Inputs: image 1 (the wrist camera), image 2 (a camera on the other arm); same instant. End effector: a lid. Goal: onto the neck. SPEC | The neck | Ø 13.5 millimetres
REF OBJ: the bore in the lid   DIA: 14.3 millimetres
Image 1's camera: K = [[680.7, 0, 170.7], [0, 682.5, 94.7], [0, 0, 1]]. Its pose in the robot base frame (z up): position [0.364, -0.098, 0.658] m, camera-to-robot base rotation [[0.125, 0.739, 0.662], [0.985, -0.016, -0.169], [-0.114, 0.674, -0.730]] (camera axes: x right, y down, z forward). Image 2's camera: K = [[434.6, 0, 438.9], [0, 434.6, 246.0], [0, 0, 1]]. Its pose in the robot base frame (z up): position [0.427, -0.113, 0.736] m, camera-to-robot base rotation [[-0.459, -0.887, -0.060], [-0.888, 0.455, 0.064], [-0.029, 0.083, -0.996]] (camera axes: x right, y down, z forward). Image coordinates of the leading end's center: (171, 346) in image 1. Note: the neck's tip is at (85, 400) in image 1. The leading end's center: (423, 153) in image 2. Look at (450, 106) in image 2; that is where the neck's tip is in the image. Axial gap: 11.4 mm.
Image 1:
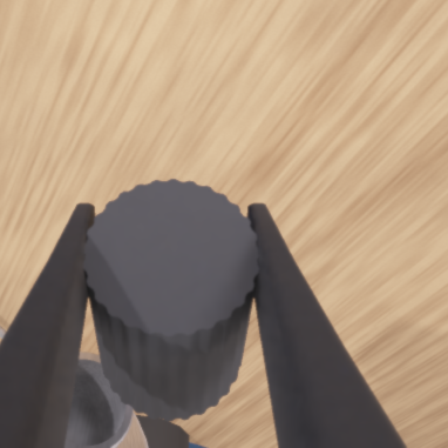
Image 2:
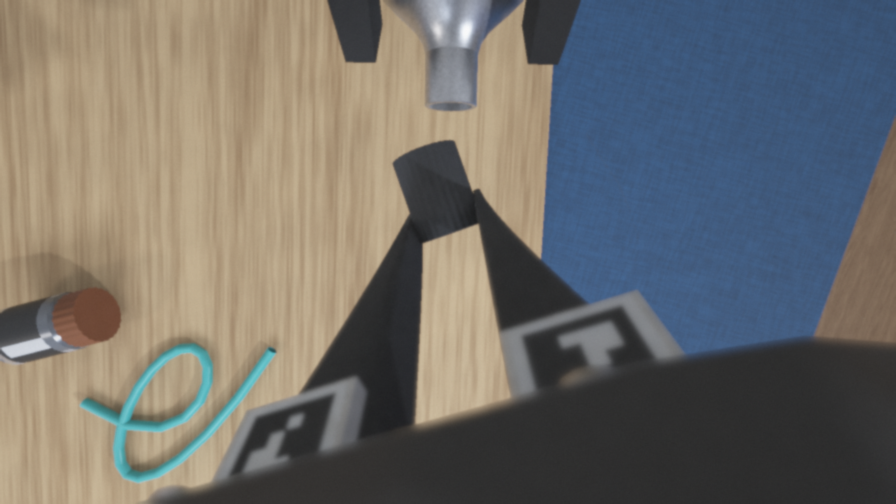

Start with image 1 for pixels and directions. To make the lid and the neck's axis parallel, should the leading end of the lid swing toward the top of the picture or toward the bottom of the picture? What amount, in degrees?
Down, 3.3 degrees

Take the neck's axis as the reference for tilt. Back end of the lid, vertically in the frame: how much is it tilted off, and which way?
3.3°, down

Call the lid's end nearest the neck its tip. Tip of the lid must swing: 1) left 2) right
1

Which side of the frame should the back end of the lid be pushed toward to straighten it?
Right

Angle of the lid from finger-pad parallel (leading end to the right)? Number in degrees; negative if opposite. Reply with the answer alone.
0.0

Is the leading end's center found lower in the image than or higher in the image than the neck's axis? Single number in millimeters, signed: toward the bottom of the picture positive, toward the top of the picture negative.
-3

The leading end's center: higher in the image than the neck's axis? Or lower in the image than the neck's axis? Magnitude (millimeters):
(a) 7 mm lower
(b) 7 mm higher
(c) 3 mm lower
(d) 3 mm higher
d
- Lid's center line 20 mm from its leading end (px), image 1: (171, 265)
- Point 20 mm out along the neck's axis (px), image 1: (135, 329)
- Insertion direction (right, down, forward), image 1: [-0.36, 0.68, 0.64]
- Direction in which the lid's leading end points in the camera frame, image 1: [0.00, 0.69, 0.72]
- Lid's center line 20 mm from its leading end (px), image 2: (448, 223)
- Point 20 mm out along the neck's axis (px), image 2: (449, 185)
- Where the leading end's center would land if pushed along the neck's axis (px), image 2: (424, 109)
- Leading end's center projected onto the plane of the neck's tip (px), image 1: (141, 383)
